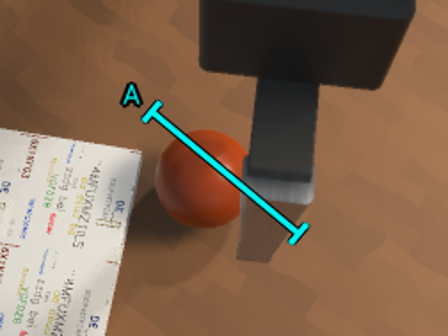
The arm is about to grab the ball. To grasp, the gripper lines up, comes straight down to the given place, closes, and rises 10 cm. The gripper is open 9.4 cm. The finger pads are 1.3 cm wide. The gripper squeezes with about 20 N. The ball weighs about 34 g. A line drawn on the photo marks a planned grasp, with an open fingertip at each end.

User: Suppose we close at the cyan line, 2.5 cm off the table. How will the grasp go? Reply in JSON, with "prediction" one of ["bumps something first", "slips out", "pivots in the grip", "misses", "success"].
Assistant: {"prediction": "success"}
